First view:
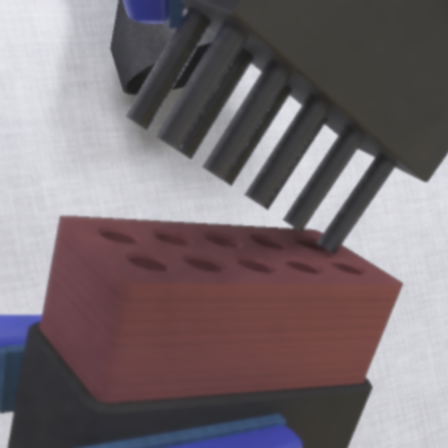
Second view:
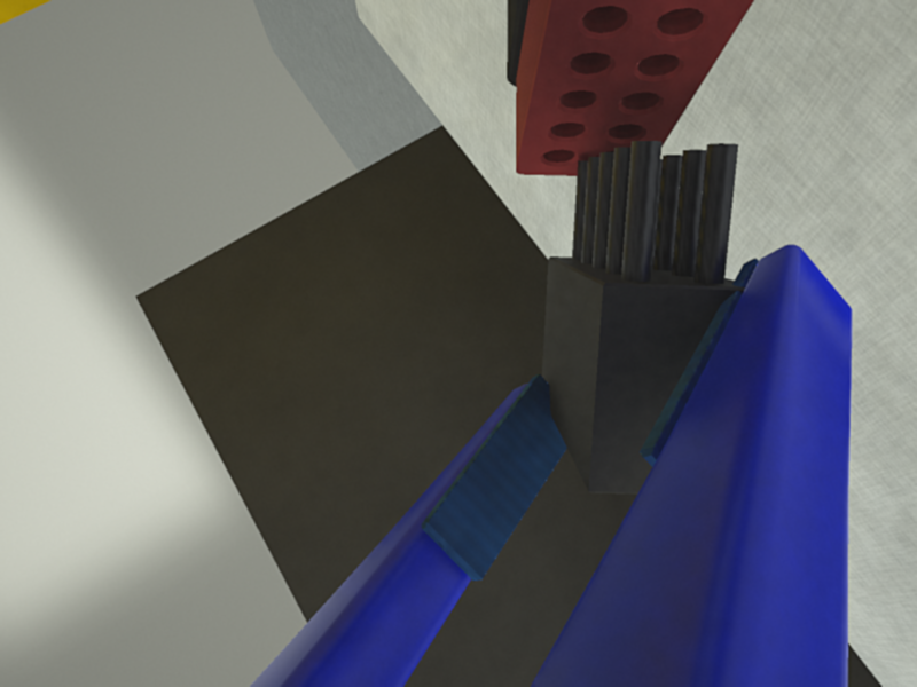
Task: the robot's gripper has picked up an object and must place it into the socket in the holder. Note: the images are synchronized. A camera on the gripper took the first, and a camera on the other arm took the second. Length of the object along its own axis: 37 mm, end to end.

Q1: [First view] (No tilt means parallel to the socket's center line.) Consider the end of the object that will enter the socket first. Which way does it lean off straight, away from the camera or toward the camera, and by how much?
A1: Toward the camera, 14°
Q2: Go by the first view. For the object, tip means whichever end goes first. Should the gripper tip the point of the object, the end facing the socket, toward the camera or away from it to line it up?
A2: Away from it
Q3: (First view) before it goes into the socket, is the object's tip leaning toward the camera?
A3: yes
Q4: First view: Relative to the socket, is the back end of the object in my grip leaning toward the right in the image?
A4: Yes
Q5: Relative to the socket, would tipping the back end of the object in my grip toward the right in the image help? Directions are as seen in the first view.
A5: No
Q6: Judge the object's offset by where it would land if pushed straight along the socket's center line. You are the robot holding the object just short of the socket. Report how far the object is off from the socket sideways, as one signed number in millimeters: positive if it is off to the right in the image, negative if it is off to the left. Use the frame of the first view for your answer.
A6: -2.4 mm
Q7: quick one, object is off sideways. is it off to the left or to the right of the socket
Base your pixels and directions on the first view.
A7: to the left
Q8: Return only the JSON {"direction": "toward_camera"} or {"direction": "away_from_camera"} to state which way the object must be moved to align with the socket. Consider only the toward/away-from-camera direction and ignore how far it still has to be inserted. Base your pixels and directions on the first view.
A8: {"direction": "toward_camera"}
